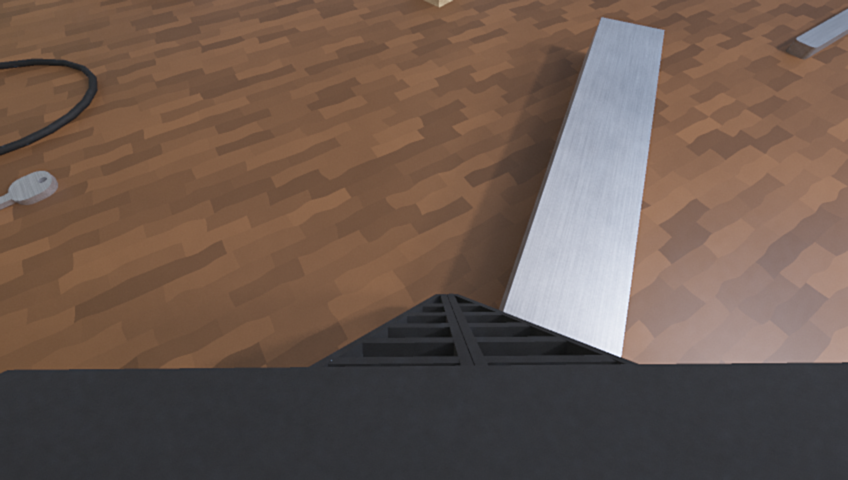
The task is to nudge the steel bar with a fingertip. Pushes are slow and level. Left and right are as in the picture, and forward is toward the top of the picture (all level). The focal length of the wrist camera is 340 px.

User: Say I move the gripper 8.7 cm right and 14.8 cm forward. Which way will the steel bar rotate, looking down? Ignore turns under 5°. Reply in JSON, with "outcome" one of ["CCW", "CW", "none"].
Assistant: {"outcome": "none"}
